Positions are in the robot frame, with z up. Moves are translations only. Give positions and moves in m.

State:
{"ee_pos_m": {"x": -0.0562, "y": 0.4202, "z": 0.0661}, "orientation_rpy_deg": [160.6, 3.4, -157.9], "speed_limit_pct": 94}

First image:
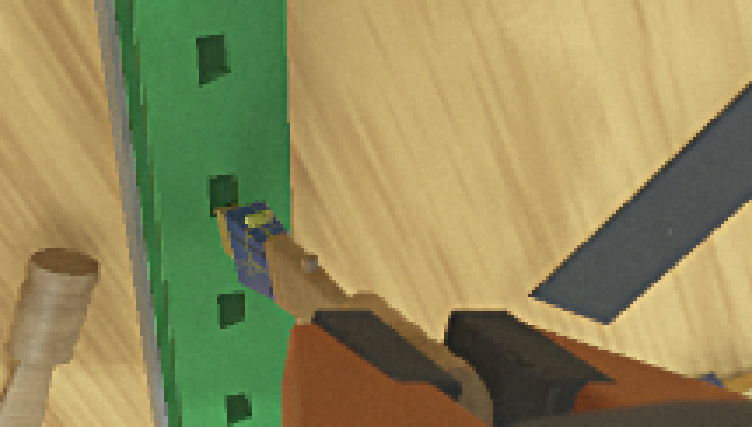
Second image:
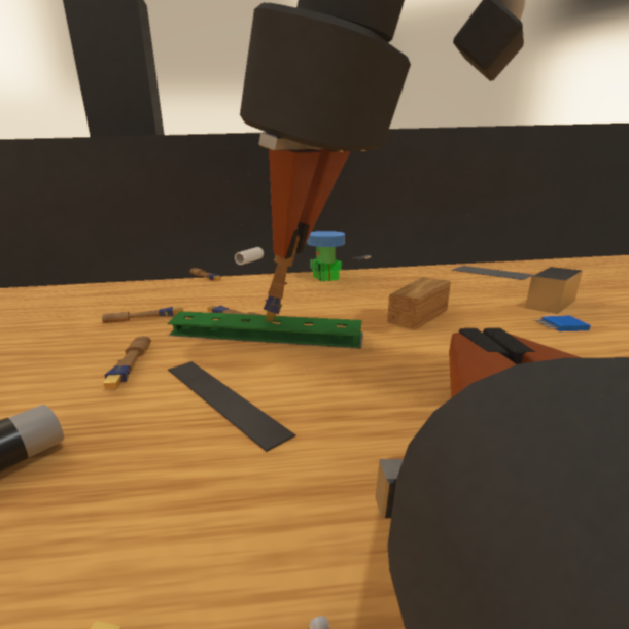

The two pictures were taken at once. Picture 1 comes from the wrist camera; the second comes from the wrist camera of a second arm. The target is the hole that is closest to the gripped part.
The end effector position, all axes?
{"x": -0.0562, "y": 0.4202, "z": 0.0661}
